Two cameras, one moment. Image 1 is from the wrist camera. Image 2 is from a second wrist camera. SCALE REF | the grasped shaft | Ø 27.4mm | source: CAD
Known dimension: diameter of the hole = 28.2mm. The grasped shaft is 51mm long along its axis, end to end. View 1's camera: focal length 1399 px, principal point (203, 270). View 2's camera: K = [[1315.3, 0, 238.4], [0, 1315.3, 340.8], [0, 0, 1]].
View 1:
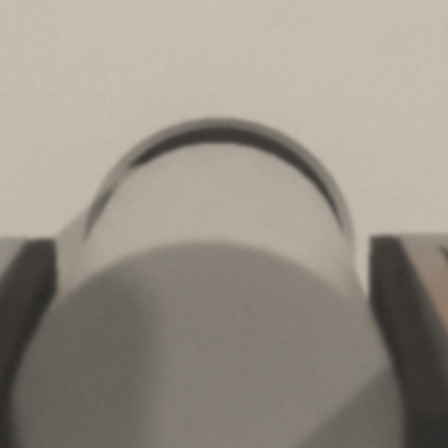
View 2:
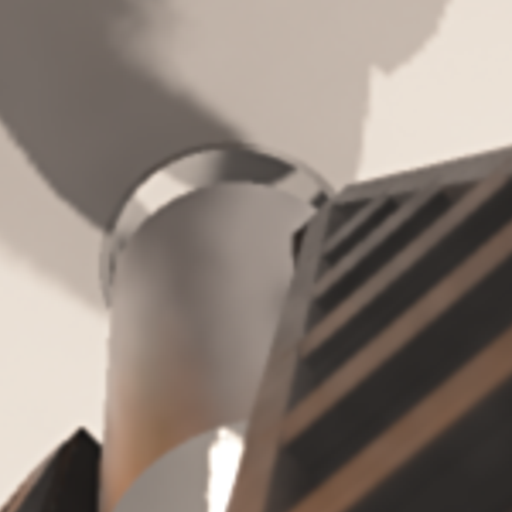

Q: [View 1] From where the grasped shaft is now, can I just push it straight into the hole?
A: Yes. It's lined up and straight, so slide it straight in.
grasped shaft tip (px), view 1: (217, 272)
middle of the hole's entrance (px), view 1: (218, 253)
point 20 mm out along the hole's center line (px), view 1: (215, 295)
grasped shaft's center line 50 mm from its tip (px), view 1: (206, 427)
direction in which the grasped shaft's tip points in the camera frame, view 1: [0.03, -0.22, 0.98]
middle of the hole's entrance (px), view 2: (229, 267)
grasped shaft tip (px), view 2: (234, 300)
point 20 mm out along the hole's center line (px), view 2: (241, 341)
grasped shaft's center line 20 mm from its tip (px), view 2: (247, 383)
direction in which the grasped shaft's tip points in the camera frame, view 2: [-0.07, -0.43, 0.90]
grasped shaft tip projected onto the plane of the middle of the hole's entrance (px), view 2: (229, 267)
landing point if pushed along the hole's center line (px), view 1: (218, 254)

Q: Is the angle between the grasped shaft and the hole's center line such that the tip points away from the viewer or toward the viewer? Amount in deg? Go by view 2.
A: toward, 0.1 degrees
